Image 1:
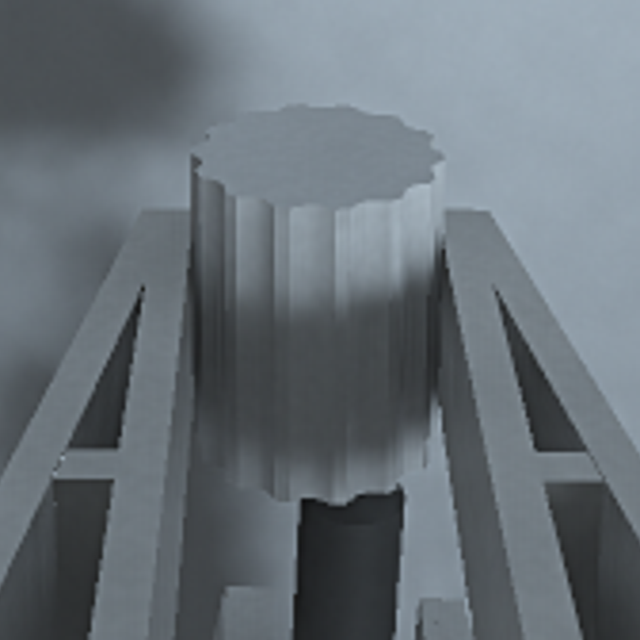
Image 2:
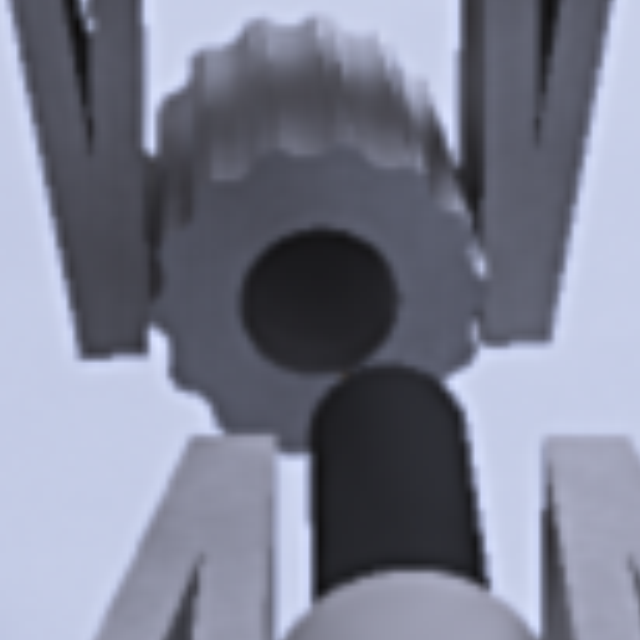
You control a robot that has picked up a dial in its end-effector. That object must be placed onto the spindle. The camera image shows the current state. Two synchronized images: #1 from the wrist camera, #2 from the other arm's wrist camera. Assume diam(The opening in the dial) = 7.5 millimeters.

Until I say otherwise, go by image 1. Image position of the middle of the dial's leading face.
(315, 431)

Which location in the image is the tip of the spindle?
(353, 476)

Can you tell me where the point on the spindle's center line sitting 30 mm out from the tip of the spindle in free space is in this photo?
(380, 62)

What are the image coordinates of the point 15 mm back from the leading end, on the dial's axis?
(316, 221)

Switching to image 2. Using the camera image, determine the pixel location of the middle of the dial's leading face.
(319, 302)

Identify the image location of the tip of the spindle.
(387, 424)

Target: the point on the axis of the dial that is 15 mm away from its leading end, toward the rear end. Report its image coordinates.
(303, 186)

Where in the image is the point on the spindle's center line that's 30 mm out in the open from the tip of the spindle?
(368, 184)

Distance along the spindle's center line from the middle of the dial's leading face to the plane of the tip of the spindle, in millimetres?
5.6 mm

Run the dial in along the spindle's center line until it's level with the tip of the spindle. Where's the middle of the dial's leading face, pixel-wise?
(320, 352)

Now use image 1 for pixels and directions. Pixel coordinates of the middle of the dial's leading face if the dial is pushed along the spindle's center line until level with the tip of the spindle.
(311, 505)

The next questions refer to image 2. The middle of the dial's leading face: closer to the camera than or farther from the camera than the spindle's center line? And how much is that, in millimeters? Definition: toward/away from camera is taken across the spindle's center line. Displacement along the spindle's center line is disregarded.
closer, 3.7 mm

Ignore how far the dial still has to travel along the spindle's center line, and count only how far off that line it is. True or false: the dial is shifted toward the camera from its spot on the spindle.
True

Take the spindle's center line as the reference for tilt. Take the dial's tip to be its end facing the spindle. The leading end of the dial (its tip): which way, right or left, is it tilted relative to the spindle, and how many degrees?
Right, 3°

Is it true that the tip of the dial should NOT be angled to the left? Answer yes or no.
no

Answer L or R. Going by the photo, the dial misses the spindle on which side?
L

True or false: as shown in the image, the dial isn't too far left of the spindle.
False
